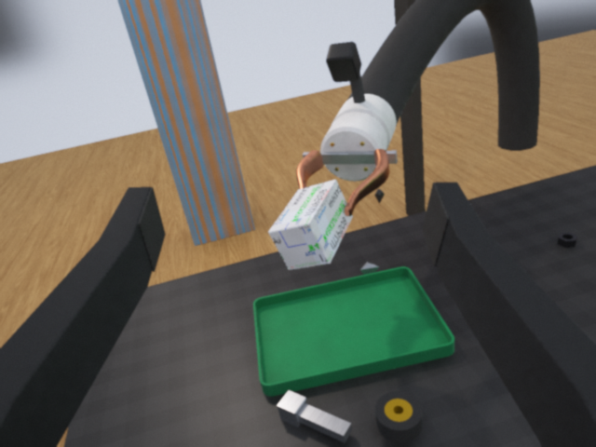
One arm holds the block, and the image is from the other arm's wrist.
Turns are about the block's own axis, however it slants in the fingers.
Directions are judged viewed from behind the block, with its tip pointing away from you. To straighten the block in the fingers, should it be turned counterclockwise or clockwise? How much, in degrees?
counterclockwise, 16°
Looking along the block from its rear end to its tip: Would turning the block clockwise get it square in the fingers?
no
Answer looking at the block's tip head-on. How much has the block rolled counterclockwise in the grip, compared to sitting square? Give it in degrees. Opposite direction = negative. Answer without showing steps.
16
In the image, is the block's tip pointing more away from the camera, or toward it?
toward
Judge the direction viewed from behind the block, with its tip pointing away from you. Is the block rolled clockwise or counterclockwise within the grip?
clockwise
